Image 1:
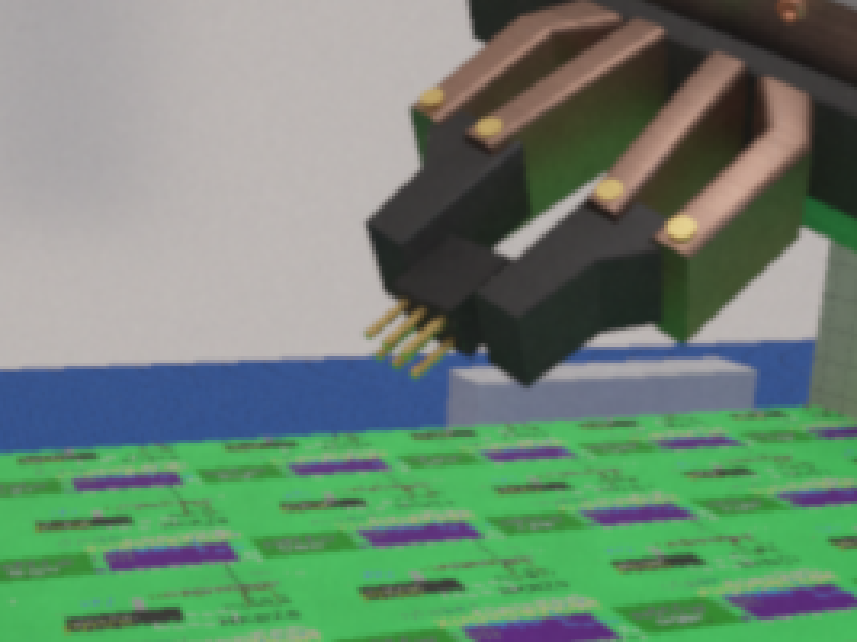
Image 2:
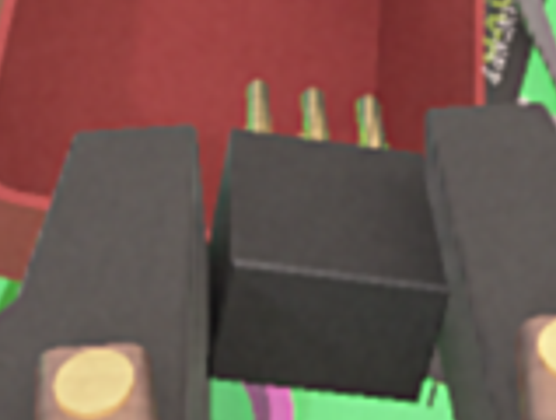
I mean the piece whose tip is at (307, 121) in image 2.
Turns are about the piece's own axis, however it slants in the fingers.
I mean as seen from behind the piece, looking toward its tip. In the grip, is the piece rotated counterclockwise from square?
no
